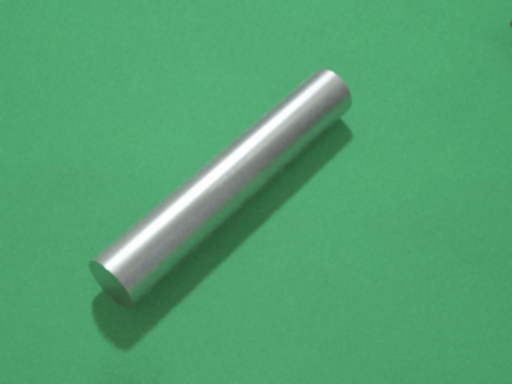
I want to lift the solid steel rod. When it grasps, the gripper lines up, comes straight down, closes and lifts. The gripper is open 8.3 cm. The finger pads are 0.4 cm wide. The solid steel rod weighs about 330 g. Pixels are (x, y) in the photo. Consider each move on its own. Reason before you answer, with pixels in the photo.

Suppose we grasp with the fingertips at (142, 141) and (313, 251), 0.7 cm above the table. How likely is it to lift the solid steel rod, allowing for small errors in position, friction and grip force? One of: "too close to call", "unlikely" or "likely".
Way in: clear.
The fingers overlap it by 1.4 cm from their tips.
Width at the pads: 2.0 cm
Once gripped, the pads press on it head-on.
Weight: about 330 g
Center of mass: (231, 178), 0.5 cm horizontally from the middle of where it's gripped
The pads can hold that.
Answer: likely

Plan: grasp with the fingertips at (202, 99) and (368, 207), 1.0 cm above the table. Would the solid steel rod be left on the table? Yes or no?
Way in: clear.
The fingers overlap it by 1.1 cm from their tips.
Width at the pads: 2.0 cm
Once gripped, the pads press on it head-on.
Weight: about 330 g
Center of mass: (231, 178), 2.4 cm horizontally from the middle of where it's gripped
The pads can hold that.
Answer: No

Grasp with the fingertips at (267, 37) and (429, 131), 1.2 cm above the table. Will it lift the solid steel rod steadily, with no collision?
Way in: clear.
Between the pads: nothing. They close 0.4 cm to the side of it.
Answer: No
